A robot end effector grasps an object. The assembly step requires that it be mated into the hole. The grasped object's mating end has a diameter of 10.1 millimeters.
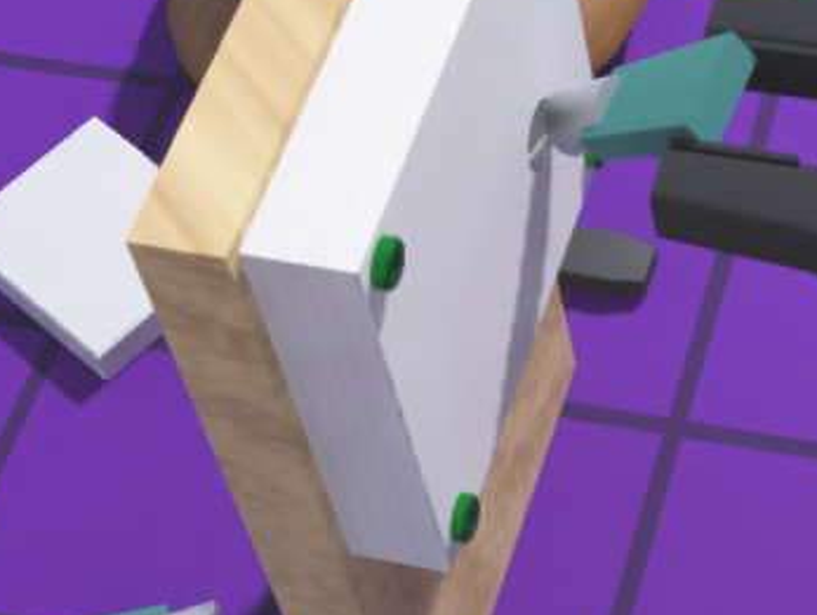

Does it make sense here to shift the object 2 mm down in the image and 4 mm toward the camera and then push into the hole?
No. Tilt the object's rear end 13.3° down in the image and 31.3° away from the camera, pivoting on its leading end. Then make that move, and slide it straight in.
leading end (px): [568, 121]
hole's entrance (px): [539, 135]
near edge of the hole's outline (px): [529, 133]
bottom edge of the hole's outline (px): [534, 171]
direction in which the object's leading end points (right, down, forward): [-0.72, 0.18, 0.67]
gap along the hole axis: 3 mm
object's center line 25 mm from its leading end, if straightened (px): [739, 146]
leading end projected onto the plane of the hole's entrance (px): [549, 118]
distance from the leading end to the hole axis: 4 mm
